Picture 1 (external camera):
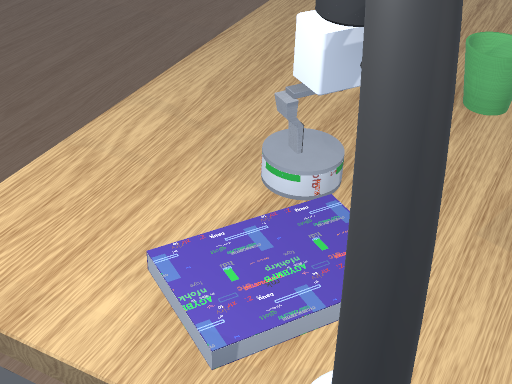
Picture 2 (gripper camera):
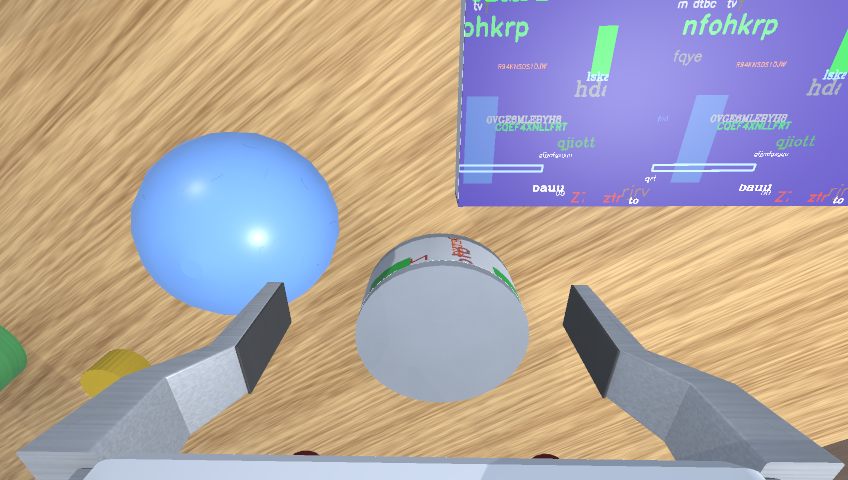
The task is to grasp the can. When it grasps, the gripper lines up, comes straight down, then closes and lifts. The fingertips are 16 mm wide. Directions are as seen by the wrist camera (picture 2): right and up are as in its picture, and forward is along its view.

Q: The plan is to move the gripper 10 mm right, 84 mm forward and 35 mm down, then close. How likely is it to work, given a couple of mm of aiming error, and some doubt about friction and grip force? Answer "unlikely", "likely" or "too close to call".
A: likely

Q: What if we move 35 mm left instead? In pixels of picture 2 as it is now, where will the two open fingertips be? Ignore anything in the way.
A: [182, 302] and [460, 305]
